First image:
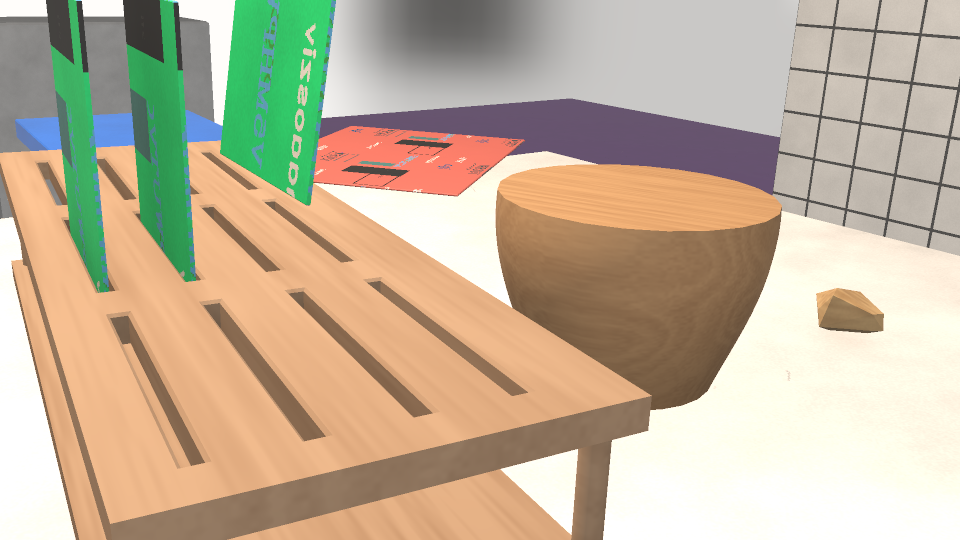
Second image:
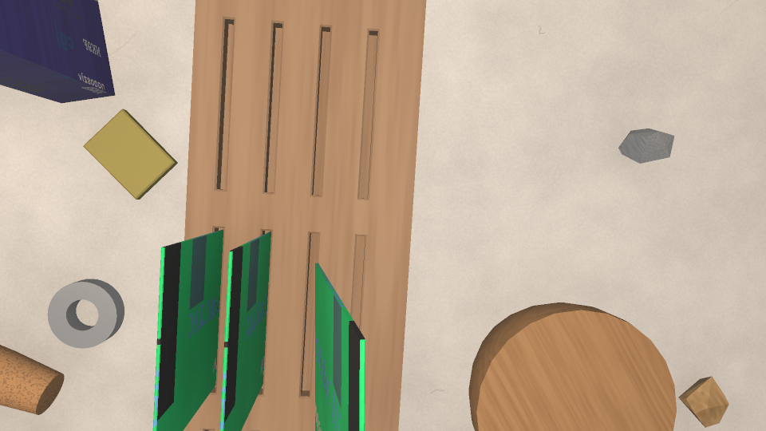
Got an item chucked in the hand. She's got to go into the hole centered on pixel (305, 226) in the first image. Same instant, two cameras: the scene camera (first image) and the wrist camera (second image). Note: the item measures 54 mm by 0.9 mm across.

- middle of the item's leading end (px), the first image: (260, 177)
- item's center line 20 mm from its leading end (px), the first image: (270, 84)
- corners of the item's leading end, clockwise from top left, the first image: (221, 154), (225, 155), (307, 204), (303, 204)
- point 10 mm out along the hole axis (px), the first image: (304, 185)
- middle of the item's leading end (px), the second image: (316, 348)
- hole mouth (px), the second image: (356, 318)
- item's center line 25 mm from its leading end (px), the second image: (324, 375)
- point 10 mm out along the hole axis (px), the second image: (356, 325)
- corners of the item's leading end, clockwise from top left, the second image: (315, 267), (318, 267), (317, 428), (314, 428)
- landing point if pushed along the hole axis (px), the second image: (319, 336)
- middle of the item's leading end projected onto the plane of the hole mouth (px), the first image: (262, 240)

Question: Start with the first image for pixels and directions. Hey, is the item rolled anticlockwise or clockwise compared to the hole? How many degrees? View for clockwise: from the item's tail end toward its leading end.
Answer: 3° anticlockwise

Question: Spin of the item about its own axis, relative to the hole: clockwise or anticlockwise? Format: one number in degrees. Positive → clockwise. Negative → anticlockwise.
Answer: -3

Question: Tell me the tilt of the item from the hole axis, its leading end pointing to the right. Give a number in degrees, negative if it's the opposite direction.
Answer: -8

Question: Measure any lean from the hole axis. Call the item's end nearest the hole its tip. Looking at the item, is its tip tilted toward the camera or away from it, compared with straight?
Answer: toward

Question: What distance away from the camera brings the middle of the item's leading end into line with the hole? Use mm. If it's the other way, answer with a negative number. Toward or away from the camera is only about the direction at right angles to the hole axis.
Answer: +10.0

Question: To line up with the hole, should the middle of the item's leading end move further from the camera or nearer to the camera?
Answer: further

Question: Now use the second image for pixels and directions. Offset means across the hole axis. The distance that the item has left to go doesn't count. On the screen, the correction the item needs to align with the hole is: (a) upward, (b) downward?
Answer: (a) upward

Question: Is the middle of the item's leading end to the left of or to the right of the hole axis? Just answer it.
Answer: left
